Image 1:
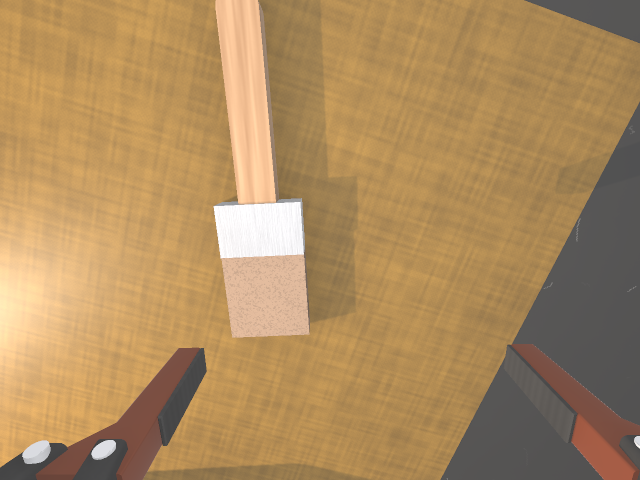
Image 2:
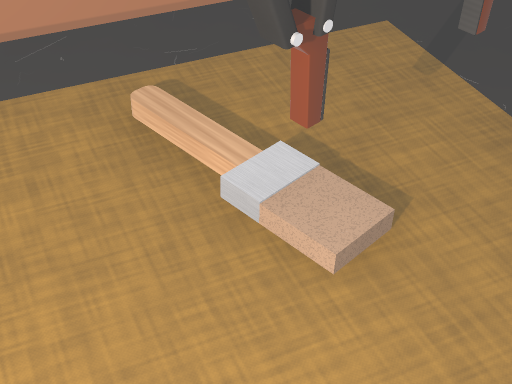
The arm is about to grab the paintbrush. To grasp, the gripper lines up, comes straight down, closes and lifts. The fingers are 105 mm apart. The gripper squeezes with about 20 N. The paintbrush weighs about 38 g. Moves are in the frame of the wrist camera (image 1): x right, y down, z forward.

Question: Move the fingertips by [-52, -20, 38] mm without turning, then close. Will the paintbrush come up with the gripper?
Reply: No.

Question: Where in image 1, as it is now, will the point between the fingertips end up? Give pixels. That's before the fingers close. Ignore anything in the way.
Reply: [235, 285]

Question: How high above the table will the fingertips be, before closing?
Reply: 25 mm

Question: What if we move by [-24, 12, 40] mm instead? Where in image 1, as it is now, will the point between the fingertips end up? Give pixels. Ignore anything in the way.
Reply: [295, 353]

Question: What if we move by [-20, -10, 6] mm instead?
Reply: [299, 324]
